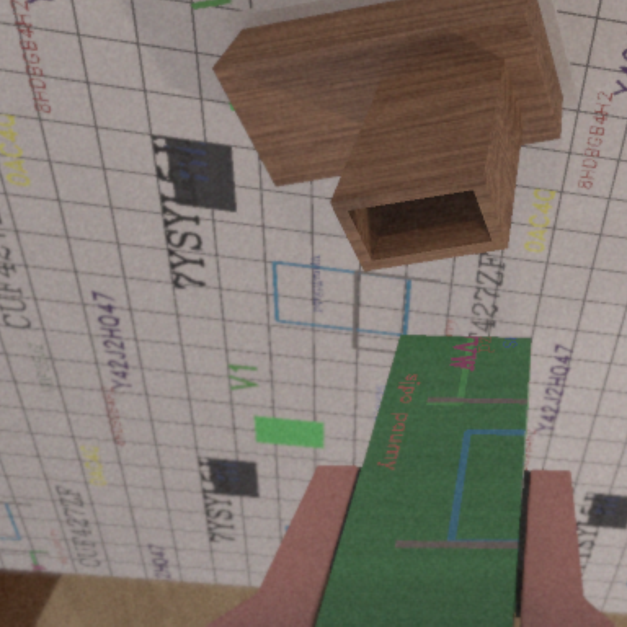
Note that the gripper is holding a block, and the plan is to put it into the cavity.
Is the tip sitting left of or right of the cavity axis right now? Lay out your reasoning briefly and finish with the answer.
Tip at [467, 357], cavity at [421, 226]
Gap along the axis ≈ 21.6 mm
Pushed straight in, it lands at [480, 275]
Its miss has a component of 67.9 px right
Scale that way ≈ 5.05 px/mm
Offset = 67.9 / 5.05 = 13.4 mm
Final answer: right

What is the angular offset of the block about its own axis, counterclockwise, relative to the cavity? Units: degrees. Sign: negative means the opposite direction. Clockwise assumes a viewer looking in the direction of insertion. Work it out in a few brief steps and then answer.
Across its tip, its midline runs from [408, 356] to [525, 358]
Matched to the cavity, that would run from [410, 368] to [524, 347]
So it's rolled about 15° clockwise
Final answer: -15

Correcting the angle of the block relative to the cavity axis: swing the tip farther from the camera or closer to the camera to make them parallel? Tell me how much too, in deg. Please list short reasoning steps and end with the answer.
Tip at [467, 357]
30 mm back along its center line: [444, 492]
If it were straight, that would be at [442, 511]
The difference has a component of 17.2 px closer to the camera
At about 3.82 px/mm, that's 17.2 / 3.82 = 4.5 mm
Its rear end leans asin(4.5 / 30) = 9° that way, so its tip points farther from the camera
Final answer: closer, 9 degrees

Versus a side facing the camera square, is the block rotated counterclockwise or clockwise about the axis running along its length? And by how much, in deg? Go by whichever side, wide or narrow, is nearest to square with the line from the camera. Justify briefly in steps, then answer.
Across its tip, its midline runs from [408, 356] to [525, 358]
Square to the camera, that would run from [408, 349] to [525, 365]
So it's rolled about 8° counterclockwise
Final answer: counterclockwise, 8 degrees

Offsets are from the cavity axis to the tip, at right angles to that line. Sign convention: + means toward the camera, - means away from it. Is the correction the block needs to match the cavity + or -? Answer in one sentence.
The correction is +.

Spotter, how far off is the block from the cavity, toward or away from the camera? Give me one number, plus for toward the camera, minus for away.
-10.2 mm

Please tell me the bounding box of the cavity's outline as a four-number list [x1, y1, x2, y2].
[347, 189, 492, 260]

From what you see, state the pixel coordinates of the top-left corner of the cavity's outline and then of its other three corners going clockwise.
[347, 210], [473, 189], [492, 241], [371, 260]

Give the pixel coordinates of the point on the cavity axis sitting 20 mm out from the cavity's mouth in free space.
[401, 300]

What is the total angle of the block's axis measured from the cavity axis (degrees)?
9 degrees
